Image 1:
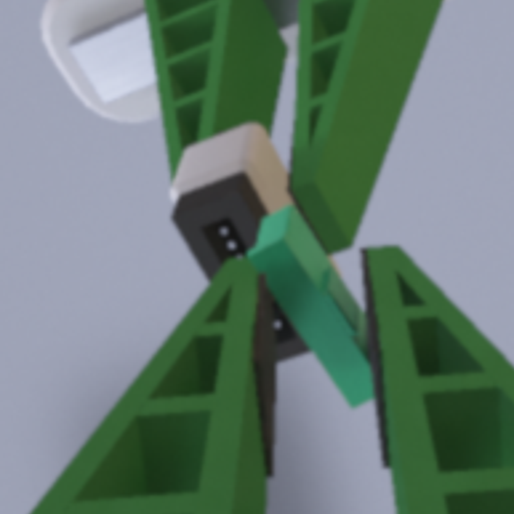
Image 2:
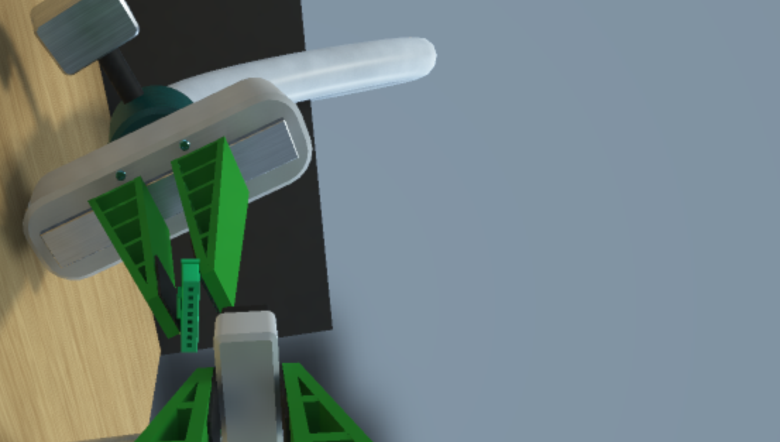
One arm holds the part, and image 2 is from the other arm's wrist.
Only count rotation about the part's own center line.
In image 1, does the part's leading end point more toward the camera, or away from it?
Away

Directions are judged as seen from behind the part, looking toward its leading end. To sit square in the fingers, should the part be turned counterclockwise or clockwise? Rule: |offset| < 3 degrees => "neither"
Clockwise

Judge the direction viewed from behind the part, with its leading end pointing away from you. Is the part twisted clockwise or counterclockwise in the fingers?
Counterclockwise

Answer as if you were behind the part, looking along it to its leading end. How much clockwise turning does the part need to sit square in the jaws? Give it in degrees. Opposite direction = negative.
27

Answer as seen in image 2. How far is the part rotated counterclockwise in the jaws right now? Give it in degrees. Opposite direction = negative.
-27
